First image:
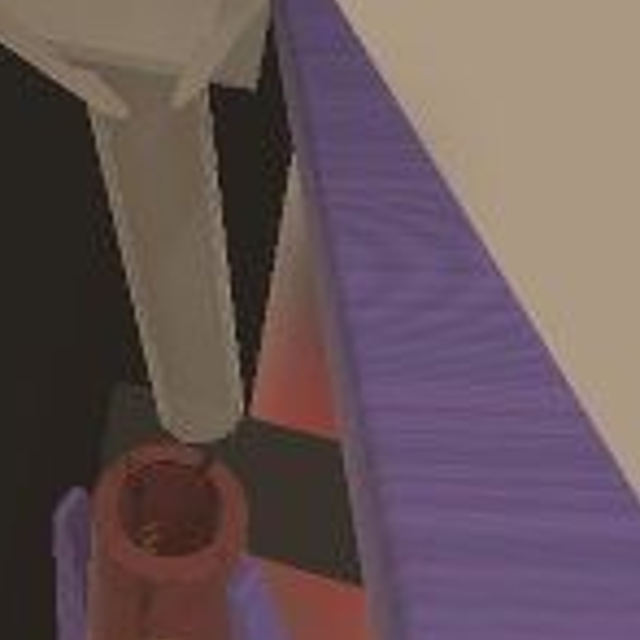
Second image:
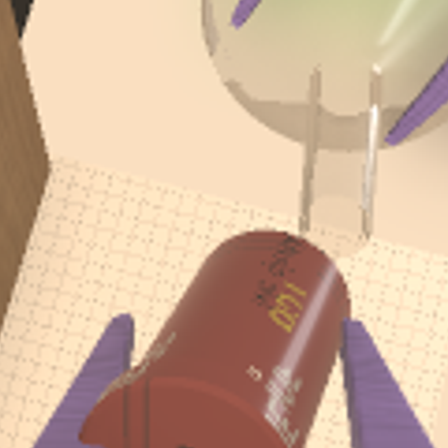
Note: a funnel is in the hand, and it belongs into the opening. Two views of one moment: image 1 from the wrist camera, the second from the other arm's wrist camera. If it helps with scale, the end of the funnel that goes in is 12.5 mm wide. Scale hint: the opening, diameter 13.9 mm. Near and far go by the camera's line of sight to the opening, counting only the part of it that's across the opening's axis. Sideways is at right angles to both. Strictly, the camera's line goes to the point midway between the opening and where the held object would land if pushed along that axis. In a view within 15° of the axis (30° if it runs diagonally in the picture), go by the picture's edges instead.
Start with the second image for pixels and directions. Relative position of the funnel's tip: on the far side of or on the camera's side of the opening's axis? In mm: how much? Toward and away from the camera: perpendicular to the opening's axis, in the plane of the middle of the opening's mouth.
3 mm to the camera's side
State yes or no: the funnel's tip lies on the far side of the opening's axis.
No
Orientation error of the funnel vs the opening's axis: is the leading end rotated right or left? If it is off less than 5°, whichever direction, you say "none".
Right
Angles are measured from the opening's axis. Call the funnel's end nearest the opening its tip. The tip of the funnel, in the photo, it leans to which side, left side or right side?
right
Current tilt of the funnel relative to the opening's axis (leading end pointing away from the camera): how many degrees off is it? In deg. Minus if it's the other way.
3
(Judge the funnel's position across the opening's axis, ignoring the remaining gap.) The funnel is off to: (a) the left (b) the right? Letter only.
b
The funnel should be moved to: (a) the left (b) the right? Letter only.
a
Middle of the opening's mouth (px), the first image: (170, 507)
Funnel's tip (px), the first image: (200, 407)
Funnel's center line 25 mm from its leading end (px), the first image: (174, 251)
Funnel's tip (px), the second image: (335, 227)
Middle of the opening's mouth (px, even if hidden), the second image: (272, 301)
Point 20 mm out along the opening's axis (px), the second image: (303, 238)
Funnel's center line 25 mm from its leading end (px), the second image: (341, 148)
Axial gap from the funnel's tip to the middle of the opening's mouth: 22 mm
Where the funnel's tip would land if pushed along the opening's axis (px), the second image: (304, 296)
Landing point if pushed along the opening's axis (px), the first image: (191, 531)
